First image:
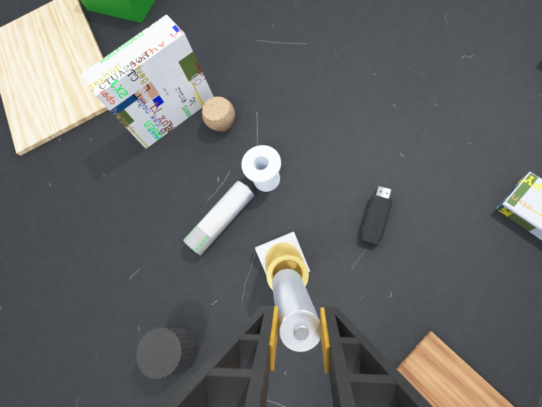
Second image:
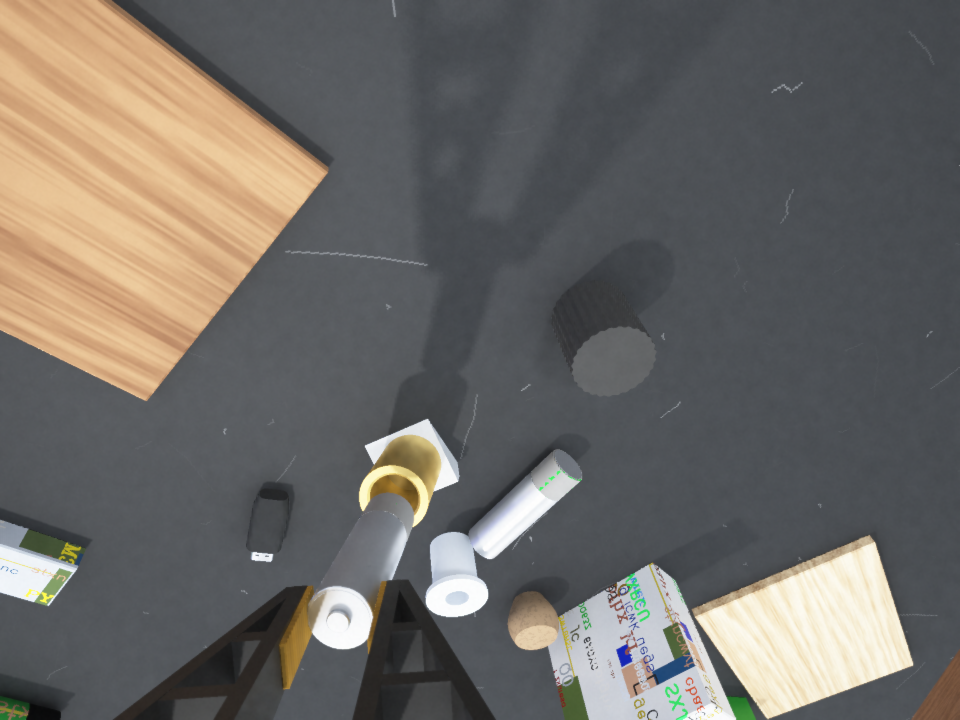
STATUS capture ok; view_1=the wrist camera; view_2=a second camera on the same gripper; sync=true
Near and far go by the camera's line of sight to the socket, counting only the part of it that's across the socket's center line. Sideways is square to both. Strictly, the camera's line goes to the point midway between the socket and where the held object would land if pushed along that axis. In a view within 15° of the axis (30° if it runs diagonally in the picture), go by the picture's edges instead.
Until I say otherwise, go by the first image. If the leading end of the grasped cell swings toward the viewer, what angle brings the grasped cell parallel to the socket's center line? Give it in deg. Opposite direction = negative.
0
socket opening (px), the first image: (287, 275)
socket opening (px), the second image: (393, 498)
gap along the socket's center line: 12 mm
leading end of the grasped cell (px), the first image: (287, 283)
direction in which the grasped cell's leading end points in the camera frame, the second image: [0.09, -0.19, 0.98]

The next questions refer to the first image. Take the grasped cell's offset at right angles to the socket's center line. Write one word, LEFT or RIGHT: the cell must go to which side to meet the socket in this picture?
RIGHT

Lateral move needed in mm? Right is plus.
1 mm
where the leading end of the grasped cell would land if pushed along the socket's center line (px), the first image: (284, 275)
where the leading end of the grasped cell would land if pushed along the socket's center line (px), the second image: (398, 498)
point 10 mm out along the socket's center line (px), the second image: (386, 512)
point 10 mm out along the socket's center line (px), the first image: (289, 281)
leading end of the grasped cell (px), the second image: (389, 515)
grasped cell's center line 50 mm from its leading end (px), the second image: (339, 619)
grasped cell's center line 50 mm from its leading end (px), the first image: (301, 331)
